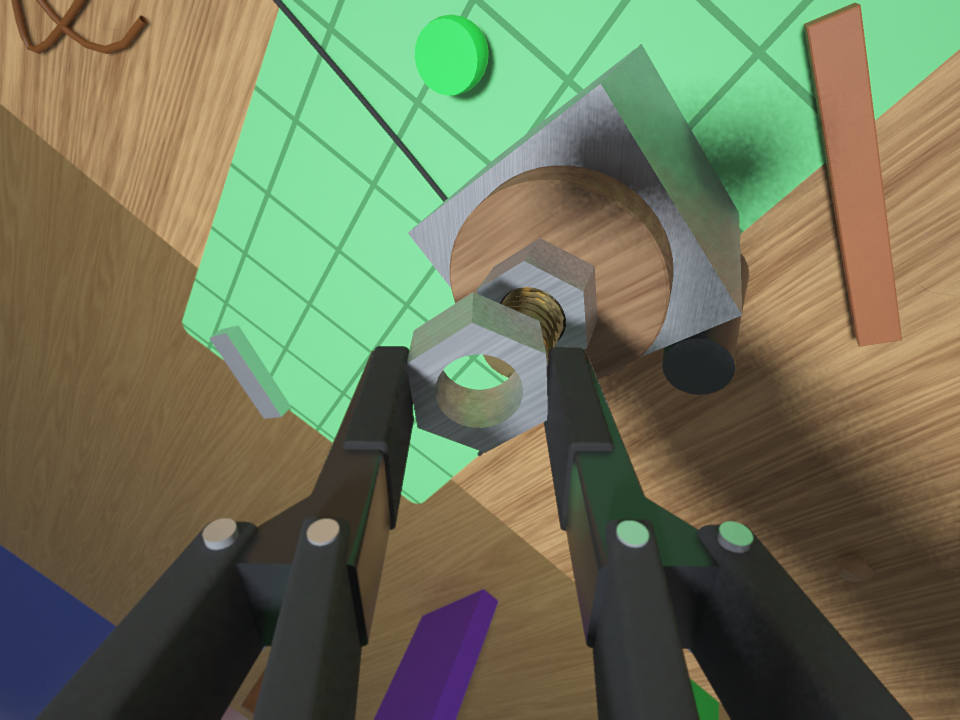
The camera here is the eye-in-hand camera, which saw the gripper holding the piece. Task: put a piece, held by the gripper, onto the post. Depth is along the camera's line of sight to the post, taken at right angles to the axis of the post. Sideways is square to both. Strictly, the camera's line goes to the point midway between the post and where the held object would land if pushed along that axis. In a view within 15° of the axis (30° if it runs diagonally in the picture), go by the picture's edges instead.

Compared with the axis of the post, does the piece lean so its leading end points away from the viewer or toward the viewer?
Away

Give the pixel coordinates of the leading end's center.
(479,356)

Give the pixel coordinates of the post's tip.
(513,352)

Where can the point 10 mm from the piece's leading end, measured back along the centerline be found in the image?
(479,376)

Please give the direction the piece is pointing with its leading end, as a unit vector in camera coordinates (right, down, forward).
[0.00, -0.51, 0.86]

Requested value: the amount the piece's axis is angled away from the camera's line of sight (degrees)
30°

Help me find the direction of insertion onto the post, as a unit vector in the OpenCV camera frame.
[0.34, -0.55, 0.76]

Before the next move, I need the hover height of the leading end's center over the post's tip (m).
0.0073 m

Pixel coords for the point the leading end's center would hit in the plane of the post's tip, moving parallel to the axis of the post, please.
(488,341)

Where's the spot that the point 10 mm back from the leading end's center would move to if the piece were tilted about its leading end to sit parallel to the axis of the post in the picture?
(465,378)
